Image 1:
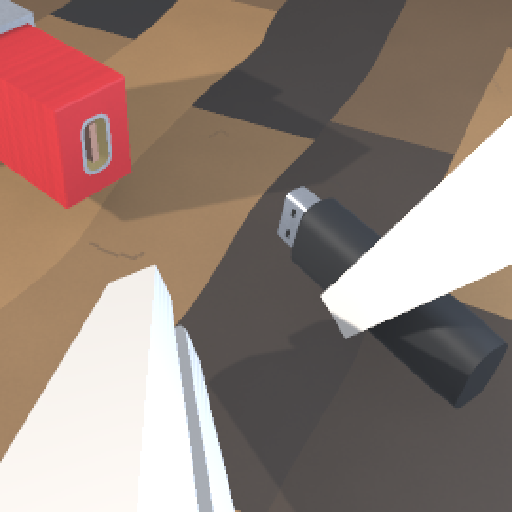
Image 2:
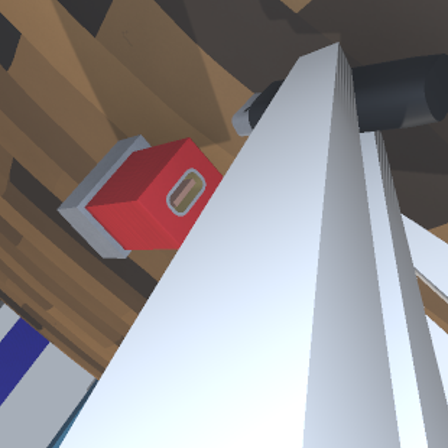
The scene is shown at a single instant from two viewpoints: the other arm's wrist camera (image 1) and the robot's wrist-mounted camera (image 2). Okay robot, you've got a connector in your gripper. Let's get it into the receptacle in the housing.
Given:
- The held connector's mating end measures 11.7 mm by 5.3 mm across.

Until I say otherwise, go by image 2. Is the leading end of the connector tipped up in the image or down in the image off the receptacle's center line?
Up

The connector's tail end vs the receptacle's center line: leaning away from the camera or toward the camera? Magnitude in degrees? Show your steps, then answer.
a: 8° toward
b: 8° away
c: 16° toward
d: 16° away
If it were straight, the connector would be seen about 39° from end-on
It's seen about 47° from end-on
Its tail end leans 47 - 39 = 8° away from the camera, so its leading end points toward the camera
Answer: b

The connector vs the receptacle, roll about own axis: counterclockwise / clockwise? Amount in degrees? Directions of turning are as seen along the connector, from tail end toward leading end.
Clockwise, 6°

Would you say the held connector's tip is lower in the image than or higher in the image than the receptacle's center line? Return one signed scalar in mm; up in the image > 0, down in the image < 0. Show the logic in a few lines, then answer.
Leading end at [248, 114], receptacle at [186, 192]
Gap along the axis ≈ 40.1 mm
Pushed straight in, it lands at [157, 139]
Its miss has a component of 57.3 px up in the image
Scale that way ≈ 3.75 px/mm
Offset = 57.3 / 3.75 = 15.3 mm
Answer: 15.3

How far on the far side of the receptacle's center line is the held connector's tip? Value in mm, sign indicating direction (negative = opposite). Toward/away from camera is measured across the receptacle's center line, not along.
-5.4

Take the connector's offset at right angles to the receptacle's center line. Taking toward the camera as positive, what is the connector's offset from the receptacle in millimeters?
5.4 mm

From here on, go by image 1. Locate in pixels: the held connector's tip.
[290, 210]

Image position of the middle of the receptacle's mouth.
[96, 144]

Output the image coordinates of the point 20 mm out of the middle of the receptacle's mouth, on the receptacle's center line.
[162, 185]

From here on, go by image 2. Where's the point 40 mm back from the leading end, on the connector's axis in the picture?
[404, 92]

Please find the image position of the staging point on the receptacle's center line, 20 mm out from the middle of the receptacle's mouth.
[229, 185]

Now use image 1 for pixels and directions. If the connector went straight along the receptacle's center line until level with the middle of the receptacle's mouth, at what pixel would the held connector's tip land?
[152, 130]
